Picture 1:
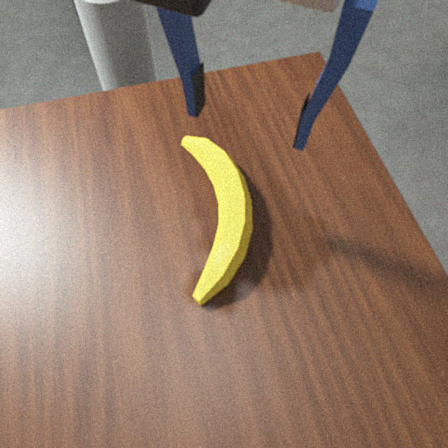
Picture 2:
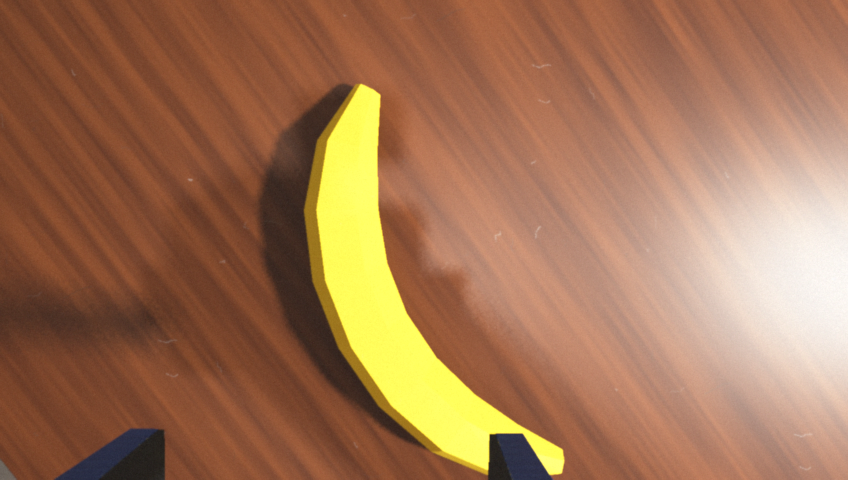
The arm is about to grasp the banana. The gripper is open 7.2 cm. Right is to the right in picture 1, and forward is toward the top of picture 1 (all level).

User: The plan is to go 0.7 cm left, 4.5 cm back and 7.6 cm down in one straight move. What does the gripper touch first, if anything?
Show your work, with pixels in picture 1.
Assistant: Path of the gripper's tip: [247, 125] to [236, 229]
Height above the table: 10.4 cm to 2.8 cm
Nothing is in the way.
Answer: Nothing
